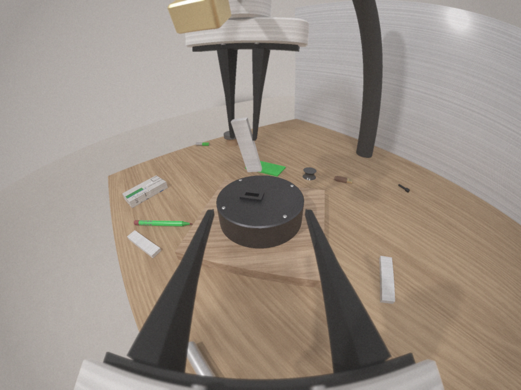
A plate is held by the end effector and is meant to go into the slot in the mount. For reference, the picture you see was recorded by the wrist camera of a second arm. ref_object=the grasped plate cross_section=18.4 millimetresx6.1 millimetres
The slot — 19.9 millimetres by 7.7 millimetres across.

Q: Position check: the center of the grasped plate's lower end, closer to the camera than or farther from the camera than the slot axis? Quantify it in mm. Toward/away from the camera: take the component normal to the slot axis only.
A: Hard to tell from this view: somewhere between 12.0 mm closer and 1.0 mm closer. I'd look again from closer, or from another side.

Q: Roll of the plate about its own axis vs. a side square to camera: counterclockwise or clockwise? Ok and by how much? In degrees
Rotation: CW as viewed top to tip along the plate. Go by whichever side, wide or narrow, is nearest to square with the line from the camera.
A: Can't tell exactly from this view: somewhere between 35.0° clockwise and 3.0° clockwise. A closer look or another angle would help.

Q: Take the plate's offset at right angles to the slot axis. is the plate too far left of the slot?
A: no

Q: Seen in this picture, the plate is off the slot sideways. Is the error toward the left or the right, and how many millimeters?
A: Toward the right, 5.4 mm

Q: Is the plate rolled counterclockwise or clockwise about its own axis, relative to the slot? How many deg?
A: Unclear from this view: probably between 25.0° clockwise and 7.0° counterclockwise. I'd look again from closer, or from another side.

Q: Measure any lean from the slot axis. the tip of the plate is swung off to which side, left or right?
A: right

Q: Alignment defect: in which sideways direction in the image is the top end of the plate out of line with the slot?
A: Left

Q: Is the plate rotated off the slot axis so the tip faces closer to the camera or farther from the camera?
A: Farther

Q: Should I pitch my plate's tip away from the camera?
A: No.

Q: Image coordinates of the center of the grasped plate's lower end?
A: [254, 170]

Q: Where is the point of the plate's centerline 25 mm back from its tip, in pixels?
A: [249, 154]

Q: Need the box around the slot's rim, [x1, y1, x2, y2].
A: [244, 192, 259, 196]

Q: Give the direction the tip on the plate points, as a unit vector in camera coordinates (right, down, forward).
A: [0.22, 0.71, 0.66]

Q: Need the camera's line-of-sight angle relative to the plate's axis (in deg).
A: 55.0

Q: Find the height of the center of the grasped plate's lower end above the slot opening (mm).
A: 40.4

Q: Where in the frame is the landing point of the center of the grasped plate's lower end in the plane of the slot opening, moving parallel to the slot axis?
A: [256, 196]
